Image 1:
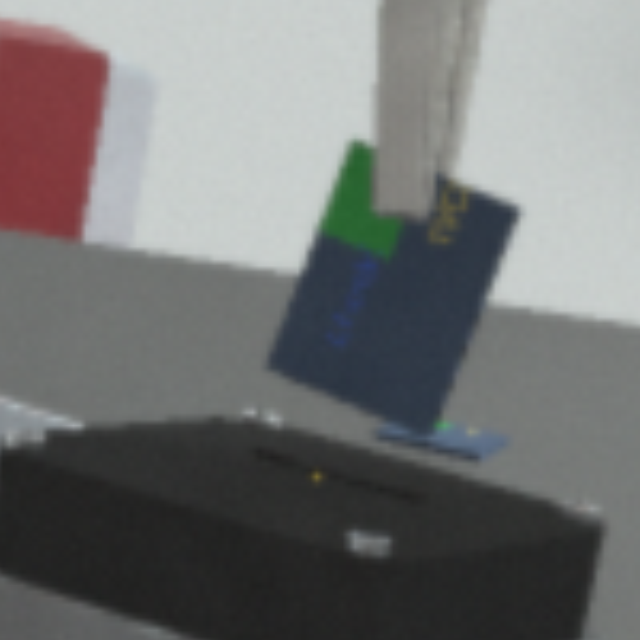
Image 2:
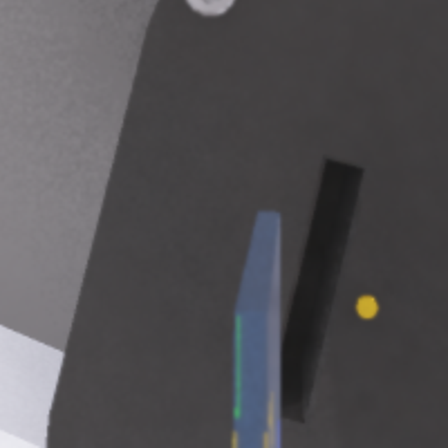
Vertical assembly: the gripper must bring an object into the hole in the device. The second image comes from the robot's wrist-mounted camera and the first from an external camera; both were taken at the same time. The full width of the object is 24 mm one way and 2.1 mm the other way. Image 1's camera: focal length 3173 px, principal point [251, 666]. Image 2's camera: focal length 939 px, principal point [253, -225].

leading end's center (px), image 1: [347, 403]
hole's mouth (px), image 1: [335, 474]
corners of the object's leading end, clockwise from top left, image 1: [264, 368], [269, 367], [432, 439], [427, 440]
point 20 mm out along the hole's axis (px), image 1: [363, 323]
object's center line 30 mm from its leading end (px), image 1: [431, 187]
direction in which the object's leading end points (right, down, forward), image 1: [-0.35, 0.90, 0.25]
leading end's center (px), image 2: [268, 352]
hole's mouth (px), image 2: [315, 292]
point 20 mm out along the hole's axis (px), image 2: [328, 410]
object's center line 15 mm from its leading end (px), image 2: [262, 419]
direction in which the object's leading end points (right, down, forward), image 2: [0.05, 0.25, 0.97]
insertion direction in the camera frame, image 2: [0.02, 0.07, 1.00]
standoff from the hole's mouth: 8.7 mm
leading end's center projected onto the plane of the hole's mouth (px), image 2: [268, 306]
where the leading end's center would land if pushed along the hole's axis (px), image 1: [335, 468]

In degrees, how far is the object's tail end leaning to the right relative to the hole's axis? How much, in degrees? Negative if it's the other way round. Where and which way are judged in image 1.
11

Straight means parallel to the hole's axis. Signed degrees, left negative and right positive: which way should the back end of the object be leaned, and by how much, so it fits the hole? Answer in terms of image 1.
-11°

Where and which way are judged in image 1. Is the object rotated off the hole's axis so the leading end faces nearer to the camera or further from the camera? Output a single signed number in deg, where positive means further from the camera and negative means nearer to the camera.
1

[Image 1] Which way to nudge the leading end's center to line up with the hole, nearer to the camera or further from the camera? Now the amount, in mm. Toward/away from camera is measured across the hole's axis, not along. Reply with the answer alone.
nearer, 5.0 mm

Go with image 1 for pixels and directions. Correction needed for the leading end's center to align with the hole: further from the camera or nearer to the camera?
nearer

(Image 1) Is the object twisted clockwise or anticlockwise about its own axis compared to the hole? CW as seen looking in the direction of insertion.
anticlockwise

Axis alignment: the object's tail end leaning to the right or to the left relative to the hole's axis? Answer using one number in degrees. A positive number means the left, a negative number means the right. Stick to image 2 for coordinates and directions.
2

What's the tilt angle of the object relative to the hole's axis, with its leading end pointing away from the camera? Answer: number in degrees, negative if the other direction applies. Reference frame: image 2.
10
